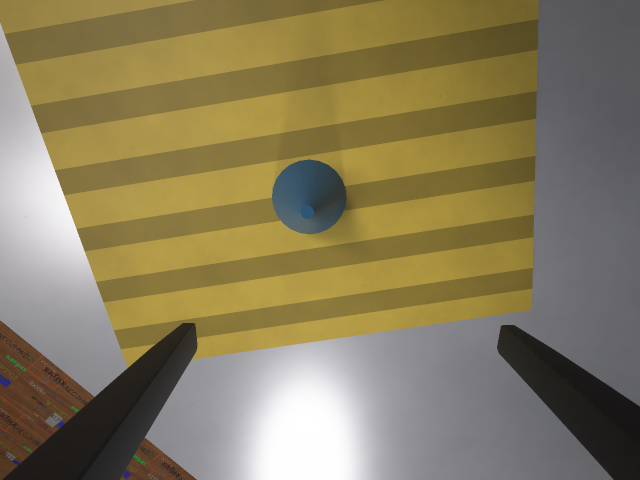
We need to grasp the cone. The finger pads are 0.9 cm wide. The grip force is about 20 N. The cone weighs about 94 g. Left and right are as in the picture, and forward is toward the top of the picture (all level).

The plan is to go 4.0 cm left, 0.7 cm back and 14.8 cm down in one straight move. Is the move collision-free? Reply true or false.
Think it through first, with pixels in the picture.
Path of the gripper's tip: (348, 336) to (274, 233)
Height above the table: 21.5 cm to 6.7 cm
Nothing is in the way.
Answer: true
